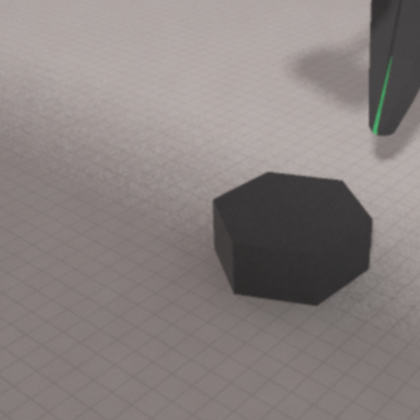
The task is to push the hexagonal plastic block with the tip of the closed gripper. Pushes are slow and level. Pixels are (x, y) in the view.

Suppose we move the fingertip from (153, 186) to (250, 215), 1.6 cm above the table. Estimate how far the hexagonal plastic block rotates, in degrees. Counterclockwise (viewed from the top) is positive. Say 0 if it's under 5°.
0
